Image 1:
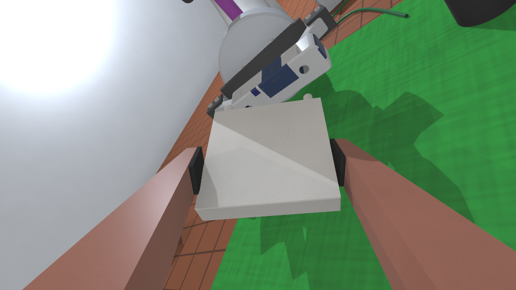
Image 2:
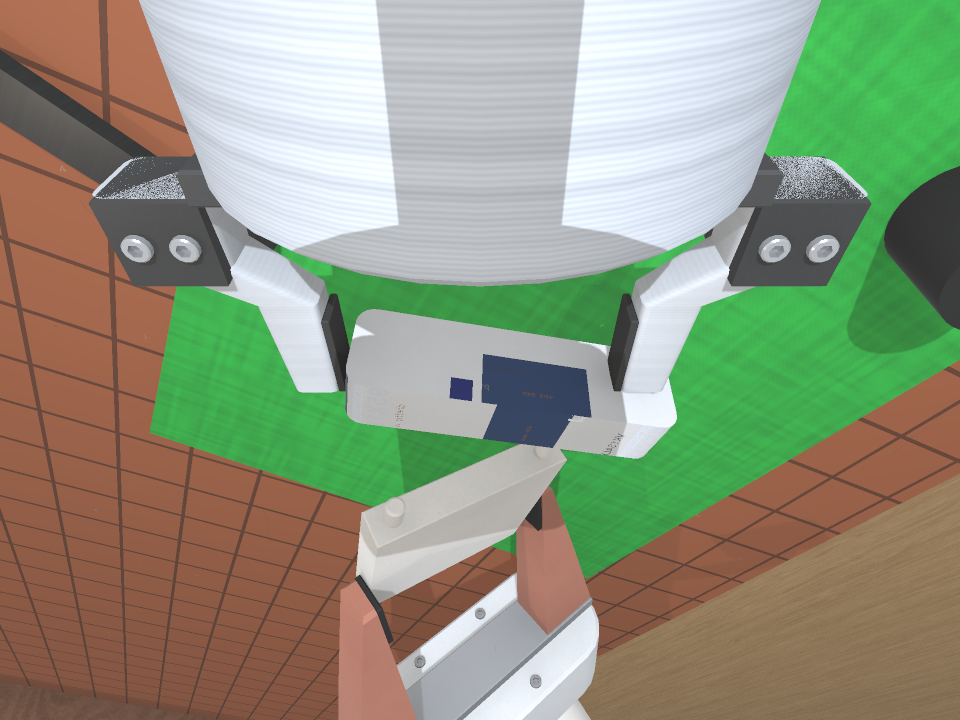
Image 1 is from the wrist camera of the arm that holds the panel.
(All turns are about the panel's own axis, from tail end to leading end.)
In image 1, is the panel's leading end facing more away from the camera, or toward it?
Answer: away
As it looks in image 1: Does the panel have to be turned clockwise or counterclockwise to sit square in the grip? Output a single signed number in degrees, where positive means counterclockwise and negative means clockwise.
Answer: -8
